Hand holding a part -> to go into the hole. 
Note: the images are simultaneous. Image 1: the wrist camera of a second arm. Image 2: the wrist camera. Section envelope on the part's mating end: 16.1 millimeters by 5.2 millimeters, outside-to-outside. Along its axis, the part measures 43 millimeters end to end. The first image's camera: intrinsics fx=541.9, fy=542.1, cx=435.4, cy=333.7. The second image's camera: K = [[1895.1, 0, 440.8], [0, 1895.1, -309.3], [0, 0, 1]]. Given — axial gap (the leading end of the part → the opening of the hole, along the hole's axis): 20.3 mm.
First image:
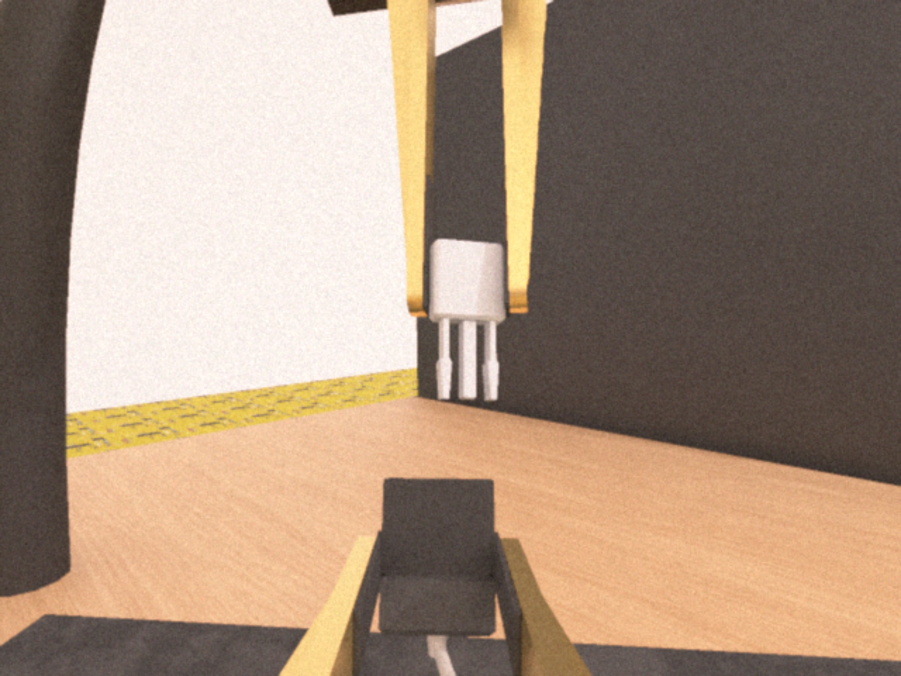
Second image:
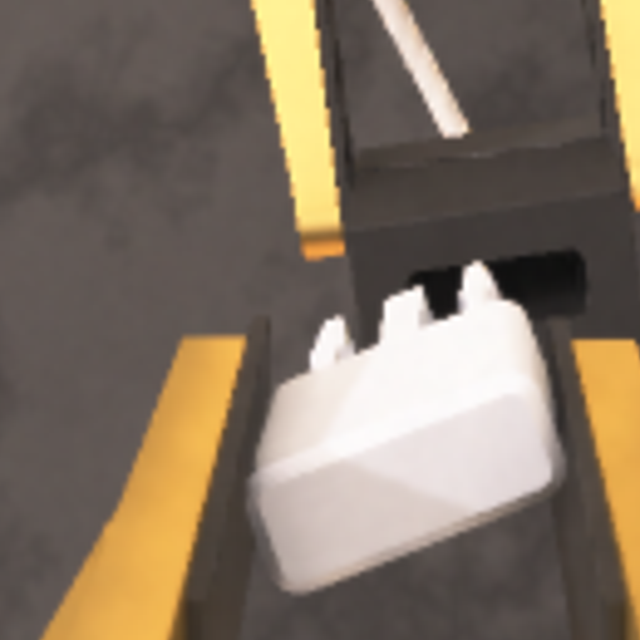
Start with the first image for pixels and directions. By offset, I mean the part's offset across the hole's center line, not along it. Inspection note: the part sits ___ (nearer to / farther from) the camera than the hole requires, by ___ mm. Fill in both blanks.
Nearer to, 4.6 mm

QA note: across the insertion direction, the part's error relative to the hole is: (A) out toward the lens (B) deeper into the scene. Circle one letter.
A

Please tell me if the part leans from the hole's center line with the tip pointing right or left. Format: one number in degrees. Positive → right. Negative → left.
0

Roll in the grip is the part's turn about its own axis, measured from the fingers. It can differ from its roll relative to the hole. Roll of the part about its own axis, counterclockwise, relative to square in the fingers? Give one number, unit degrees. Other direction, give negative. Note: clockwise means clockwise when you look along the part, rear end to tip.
22

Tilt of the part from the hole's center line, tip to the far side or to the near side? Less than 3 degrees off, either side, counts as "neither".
far side

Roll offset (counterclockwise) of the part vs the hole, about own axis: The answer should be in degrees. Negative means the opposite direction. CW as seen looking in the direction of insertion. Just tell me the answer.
13

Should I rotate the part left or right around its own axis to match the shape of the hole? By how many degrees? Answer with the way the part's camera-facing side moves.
left, 13 degrees
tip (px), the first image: (467, 399)
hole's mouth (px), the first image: (438, 478)
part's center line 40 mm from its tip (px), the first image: (467, 254)
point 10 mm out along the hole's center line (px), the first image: (439, 439)
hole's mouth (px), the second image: (498, 293)
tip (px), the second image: (414, 320)
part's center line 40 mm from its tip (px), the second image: (405, 473)
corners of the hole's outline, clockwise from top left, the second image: (404, 273), (582, 246), (592, 313), (414, 340)
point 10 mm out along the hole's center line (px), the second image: (502, 326)
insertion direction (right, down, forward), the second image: [-0.01, 0.02, 1.00]
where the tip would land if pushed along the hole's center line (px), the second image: (415, 255)
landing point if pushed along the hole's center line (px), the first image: (467, 478)
